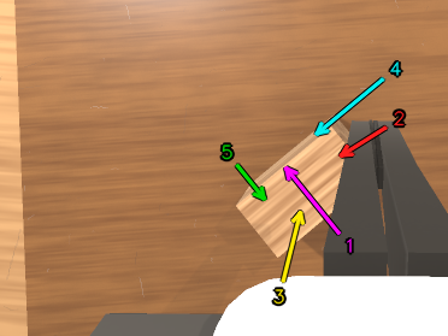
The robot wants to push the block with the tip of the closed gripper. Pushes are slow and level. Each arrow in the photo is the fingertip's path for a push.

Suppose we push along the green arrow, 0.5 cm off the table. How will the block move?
It slides, and turns counterclockwise by about 30° (seen from above).

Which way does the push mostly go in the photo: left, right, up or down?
down
